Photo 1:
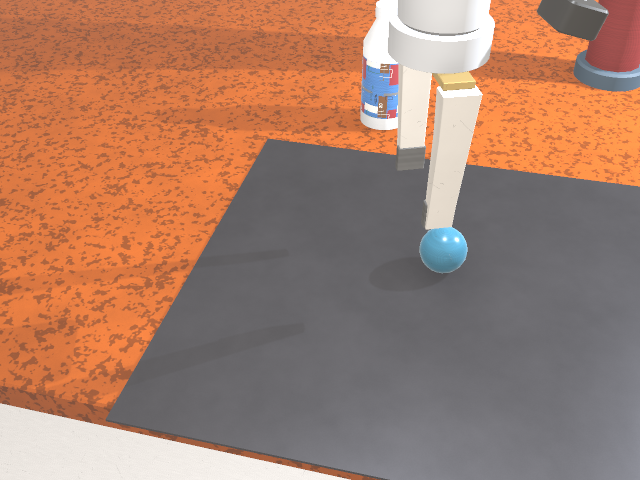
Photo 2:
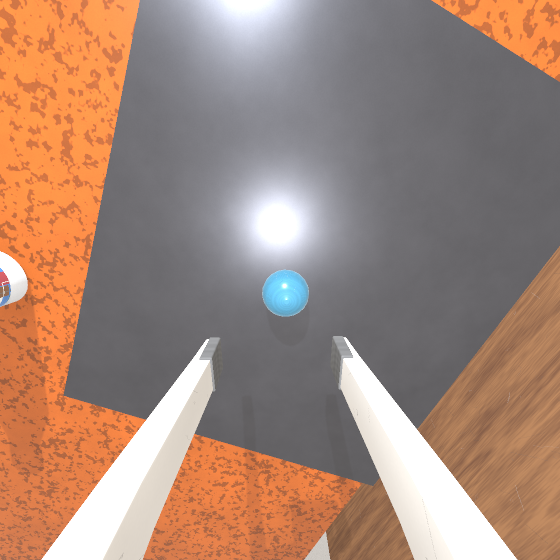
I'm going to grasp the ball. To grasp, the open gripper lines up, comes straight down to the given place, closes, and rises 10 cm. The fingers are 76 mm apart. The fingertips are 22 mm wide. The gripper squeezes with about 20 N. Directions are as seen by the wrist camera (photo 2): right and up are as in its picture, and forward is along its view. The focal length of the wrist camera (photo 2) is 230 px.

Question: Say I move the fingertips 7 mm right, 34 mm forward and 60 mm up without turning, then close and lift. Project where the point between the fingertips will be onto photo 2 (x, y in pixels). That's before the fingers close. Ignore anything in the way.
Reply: [285, 268]

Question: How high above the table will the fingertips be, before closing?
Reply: 28 mm

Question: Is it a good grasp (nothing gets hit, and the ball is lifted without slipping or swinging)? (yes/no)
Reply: no

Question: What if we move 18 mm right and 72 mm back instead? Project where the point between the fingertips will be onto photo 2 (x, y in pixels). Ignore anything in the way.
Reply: [321, 411]

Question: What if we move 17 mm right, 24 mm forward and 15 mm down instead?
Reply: [298, 362]

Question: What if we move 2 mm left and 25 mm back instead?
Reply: [272, 365]
